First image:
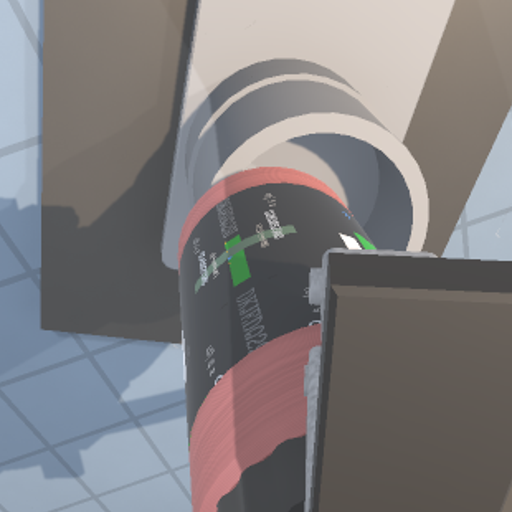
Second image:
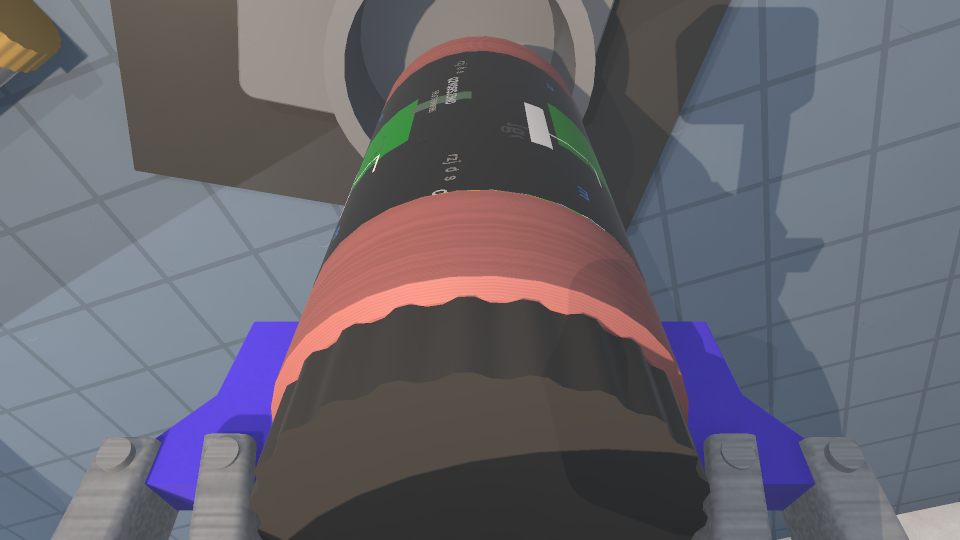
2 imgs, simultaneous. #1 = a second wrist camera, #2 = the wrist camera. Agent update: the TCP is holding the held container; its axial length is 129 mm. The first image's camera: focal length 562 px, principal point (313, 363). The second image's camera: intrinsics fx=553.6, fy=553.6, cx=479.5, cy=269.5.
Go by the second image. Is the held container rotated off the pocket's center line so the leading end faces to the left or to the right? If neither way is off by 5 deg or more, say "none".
none

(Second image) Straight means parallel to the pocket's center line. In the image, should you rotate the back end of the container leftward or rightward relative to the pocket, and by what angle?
Rightward, 3°

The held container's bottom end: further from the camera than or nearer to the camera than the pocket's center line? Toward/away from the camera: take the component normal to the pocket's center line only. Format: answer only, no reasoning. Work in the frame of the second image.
further

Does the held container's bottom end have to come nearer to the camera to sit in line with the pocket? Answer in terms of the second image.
yes
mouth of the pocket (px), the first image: (317, 235)
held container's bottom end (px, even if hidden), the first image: (269, 254)
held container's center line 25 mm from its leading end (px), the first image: (281, 289)
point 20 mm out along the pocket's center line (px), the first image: (331, 263)
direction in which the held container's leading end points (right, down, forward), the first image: [-0.21, -0.58, 0.79]
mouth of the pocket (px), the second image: (461, 80)
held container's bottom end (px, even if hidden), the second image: (479, 136)
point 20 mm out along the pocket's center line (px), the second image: (463, 103)
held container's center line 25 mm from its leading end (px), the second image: (479, 171)
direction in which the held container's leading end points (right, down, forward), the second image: [0.00, -0.59, 0.81]
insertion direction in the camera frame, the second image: [-0.05, -0.59, 0.81]
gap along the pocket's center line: 1.8 mm
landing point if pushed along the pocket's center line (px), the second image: (479, 134)
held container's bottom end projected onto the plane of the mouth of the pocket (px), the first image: (268, 252)

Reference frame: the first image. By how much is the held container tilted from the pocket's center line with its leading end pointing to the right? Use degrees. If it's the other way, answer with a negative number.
-1
